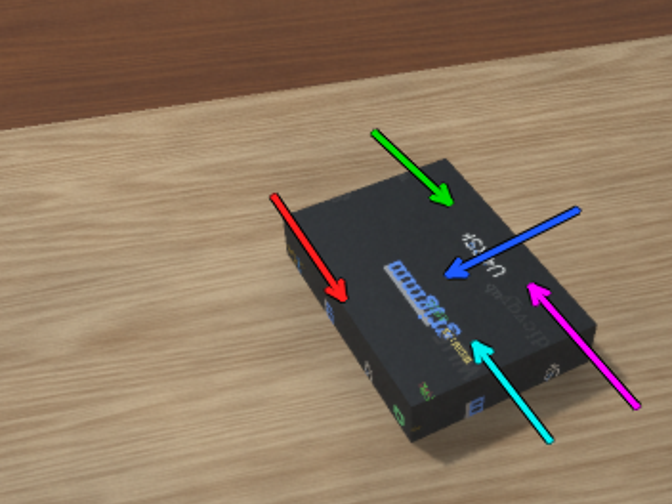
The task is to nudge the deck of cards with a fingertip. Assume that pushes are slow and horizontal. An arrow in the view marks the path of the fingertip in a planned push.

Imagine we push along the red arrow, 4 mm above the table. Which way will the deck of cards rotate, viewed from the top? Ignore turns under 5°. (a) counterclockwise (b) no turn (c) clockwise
a
